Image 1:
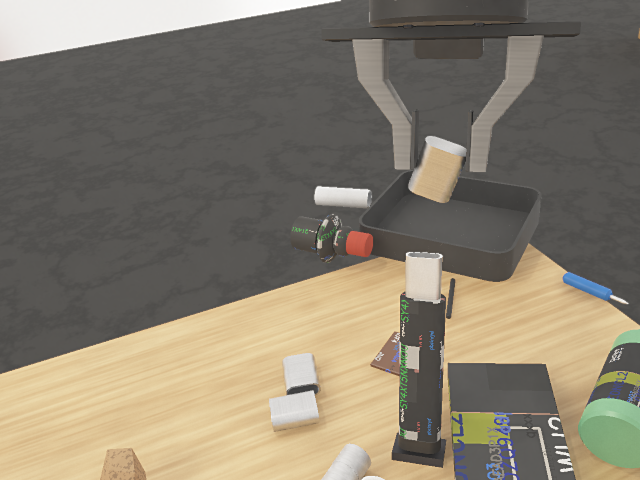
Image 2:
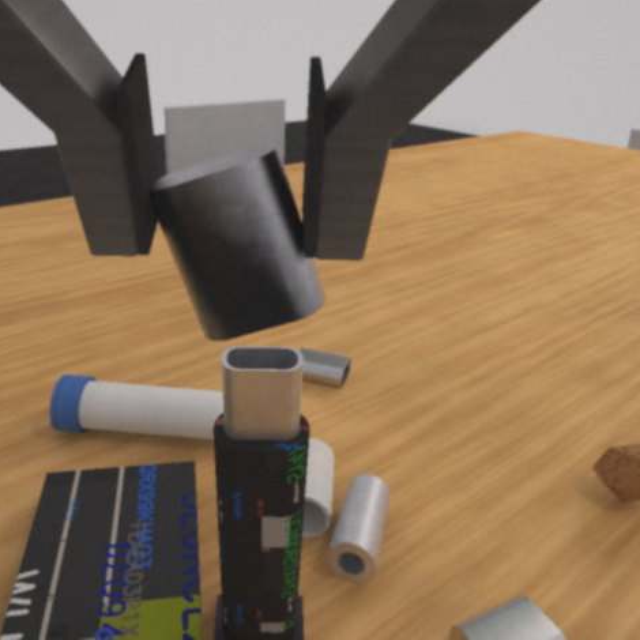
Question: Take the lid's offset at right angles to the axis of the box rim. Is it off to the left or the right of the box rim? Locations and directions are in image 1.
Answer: right
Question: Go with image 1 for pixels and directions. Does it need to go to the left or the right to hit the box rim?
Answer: left
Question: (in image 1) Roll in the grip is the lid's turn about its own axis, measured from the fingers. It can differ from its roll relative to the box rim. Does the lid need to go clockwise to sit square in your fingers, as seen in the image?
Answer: No
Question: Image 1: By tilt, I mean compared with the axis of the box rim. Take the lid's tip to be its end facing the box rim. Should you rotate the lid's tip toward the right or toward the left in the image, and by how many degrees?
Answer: Toward the right, 18°
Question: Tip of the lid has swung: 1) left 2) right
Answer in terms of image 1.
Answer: 1
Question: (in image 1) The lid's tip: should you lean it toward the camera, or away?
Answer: toward
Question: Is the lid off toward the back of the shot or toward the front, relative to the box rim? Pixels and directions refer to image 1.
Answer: Toward the back
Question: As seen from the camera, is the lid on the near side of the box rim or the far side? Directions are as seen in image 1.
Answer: far
